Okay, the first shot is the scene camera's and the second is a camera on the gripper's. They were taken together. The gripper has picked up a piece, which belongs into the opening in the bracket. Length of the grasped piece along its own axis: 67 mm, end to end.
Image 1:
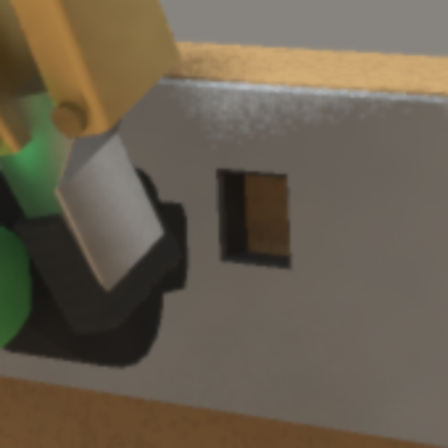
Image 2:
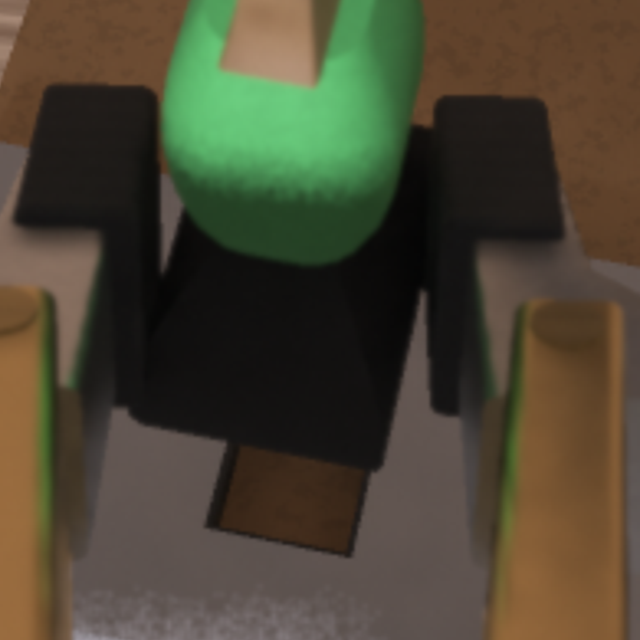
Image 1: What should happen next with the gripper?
It's lined up and straight, so guide it straight in.
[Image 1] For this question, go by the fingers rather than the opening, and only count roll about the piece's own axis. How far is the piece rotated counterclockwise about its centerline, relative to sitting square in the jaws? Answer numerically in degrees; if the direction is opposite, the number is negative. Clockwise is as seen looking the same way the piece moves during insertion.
-11.1
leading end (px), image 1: (169, 238)
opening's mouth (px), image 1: (253, 218)
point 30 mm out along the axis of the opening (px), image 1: (110, 251)
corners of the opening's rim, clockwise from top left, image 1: (219, 173), (283, 178), (287, 264), (223, 257)
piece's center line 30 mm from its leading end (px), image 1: (17, 274)
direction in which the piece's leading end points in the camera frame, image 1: [0.64, -0.06, 0.77]
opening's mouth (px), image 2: (294, 475)
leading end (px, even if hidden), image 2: (295, 389)
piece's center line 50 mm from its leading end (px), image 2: (295, 41)
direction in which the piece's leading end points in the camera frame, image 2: [-0.04, 0.49, 0.87]
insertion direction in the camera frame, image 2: [-0.04, 0.49, 0.87]
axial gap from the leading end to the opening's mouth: 18 mm
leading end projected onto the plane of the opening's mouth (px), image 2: (294, 474)
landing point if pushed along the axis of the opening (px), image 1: (253, 218)
